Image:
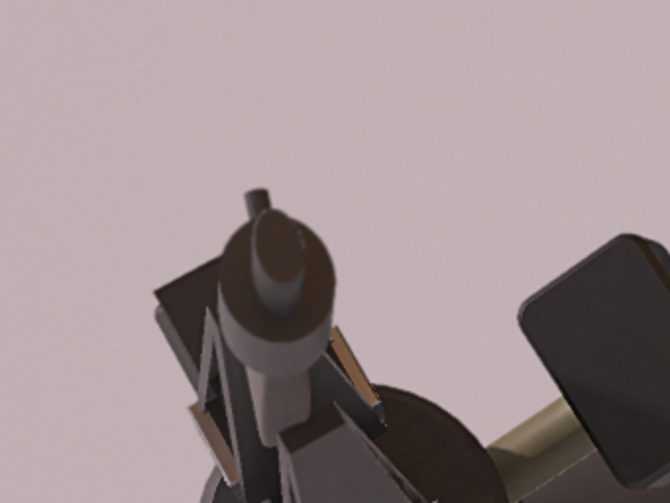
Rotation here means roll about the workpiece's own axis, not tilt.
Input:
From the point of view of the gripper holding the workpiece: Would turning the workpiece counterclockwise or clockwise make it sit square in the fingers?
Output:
Clockwise

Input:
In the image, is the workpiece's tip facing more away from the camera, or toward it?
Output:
Toward
